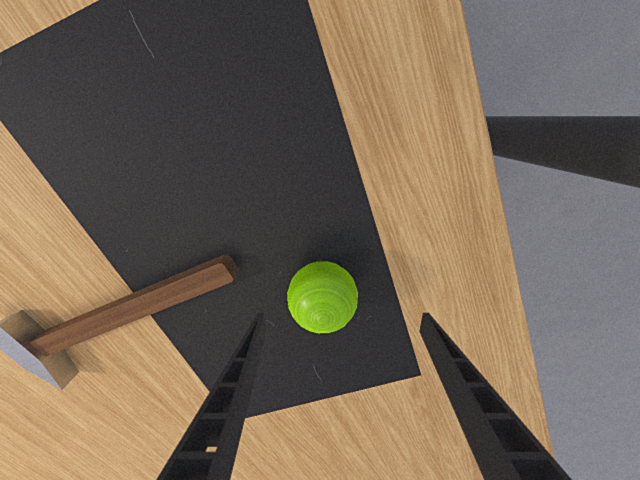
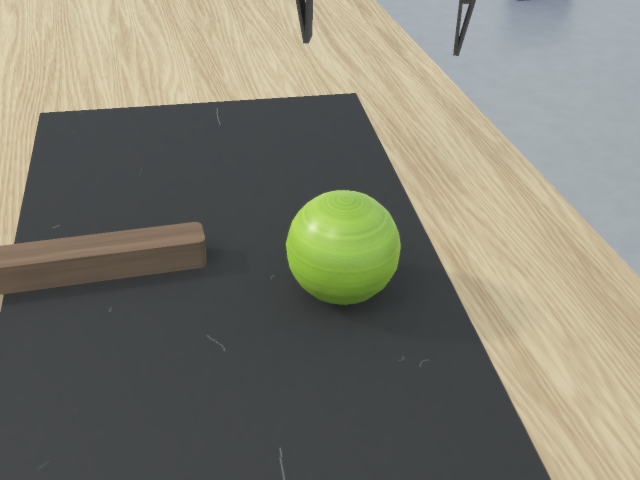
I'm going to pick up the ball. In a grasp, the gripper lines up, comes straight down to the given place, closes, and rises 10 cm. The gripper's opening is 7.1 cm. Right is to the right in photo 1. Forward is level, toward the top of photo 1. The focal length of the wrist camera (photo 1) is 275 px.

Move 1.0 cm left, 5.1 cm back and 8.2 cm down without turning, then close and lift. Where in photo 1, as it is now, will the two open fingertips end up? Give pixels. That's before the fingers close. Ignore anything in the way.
[276, 303] and [364, 303]

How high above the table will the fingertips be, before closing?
3.6 cm

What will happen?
It's held firmly, and lifts cleanly.

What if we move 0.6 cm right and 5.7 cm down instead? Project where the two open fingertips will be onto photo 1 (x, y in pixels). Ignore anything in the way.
[291, 262] and [401, 261]

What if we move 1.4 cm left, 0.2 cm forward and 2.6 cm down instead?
[247, 286] and [379, 286]
